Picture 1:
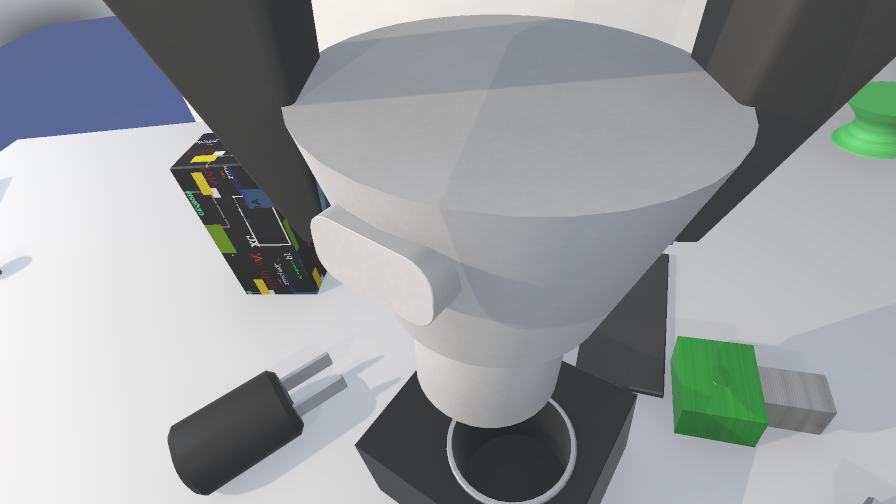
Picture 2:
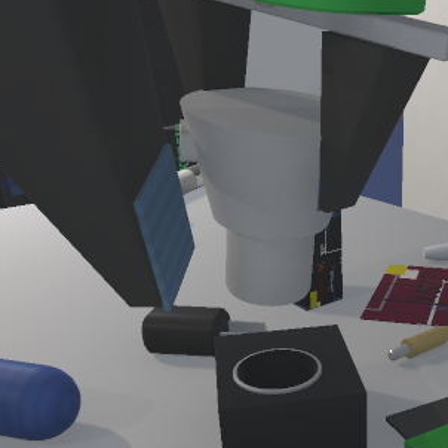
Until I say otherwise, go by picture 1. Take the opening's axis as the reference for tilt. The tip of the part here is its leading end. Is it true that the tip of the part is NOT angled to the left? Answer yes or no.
no
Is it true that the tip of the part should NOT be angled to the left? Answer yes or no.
yes
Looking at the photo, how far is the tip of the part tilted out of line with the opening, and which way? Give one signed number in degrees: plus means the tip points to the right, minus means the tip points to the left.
-8.2°
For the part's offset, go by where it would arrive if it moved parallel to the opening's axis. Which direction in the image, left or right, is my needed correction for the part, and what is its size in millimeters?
Right, 3.3 mm
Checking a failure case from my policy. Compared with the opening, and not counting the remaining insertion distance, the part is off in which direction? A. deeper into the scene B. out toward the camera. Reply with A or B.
A
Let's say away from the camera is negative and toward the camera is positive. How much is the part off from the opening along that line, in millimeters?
-1.2 mm
